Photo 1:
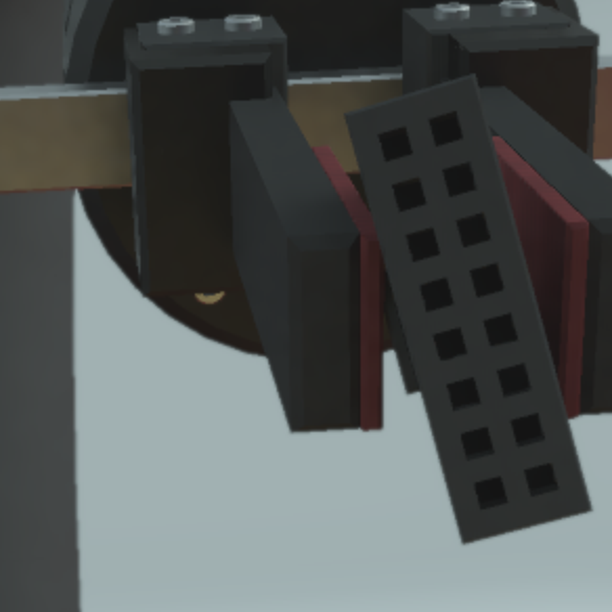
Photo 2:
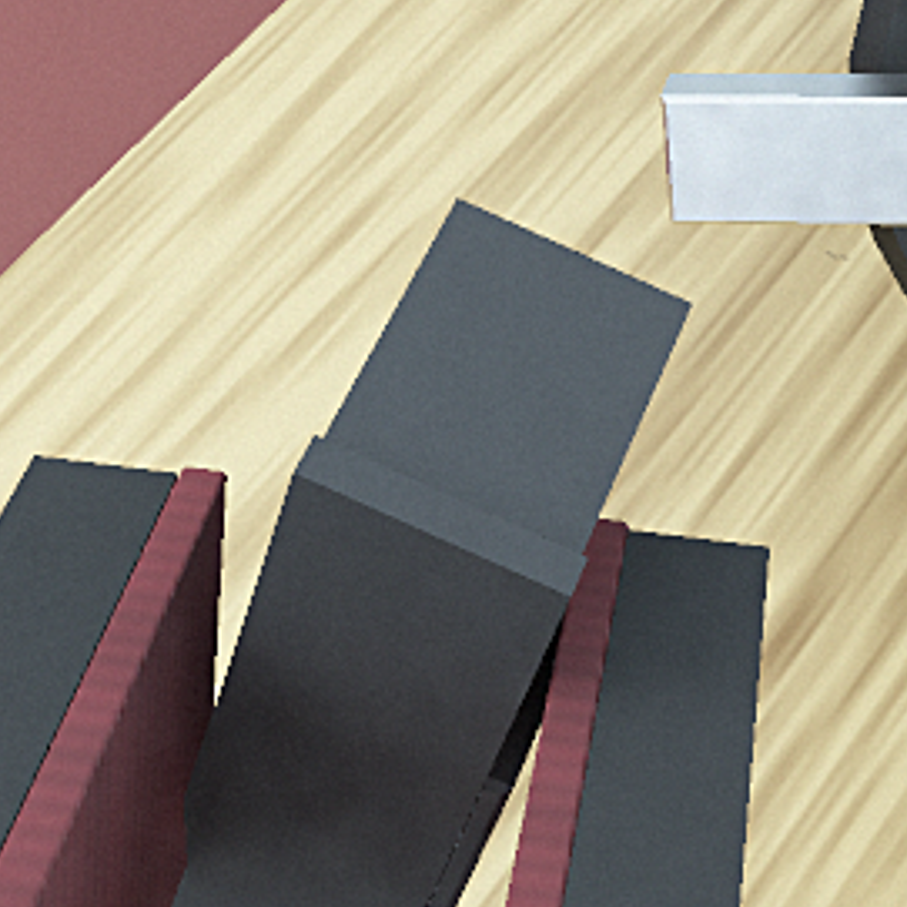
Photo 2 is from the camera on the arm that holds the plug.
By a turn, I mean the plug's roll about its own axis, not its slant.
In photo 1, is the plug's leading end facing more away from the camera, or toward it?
Toward

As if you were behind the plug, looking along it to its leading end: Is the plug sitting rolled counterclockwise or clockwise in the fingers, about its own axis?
Clockwise

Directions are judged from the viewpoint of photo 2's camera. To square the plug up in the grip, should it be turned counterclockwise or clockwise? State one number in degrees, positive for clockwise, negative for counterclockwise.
-13

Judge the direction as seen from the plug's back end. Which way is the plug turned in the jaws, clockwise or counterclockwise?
Clockwise
